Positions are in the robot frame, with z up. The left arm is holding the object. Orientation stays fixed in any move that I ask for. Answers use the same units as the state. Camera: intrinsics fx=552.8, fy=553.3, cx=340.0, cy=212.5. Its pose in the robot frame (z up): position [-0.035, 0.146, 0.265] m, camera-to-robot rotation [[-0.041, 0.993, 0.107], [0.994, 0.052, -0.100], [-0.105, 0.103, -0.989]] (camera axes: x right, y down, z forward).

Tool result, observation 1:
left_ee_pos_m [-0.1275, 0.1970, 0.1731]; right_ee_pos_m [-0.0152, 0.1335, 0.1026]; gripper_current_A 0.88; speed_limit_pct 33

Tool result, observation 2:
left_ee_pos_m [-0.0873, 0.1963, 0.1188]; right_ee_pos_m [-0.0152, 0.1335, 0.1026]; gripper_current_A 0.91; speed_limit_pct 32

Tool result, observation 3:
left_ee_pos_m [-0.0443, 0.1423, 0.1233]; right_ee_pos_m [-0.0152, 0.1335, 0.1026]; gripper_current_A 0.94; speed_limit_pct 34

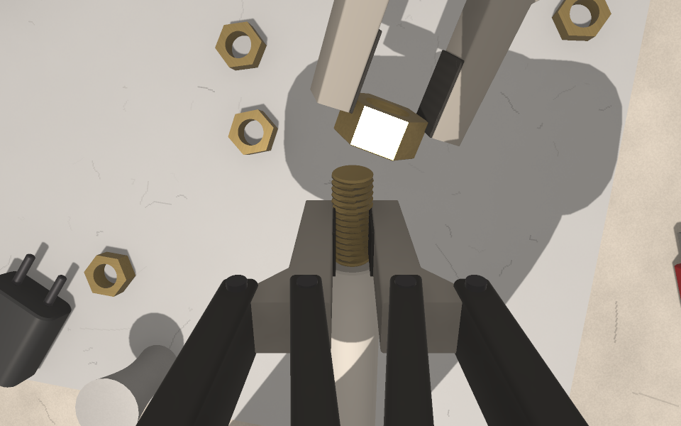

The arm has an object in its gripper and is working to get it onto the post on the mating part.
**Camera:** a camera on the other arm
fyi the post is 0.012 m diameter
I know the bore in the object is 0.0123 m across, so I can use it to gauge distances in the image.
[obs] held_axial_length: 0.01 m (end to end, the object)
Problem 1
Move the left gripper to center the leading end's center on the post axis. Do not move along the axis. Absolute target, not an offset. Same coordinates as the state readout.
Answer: [-0.0462, 0.1365, 0.1185]
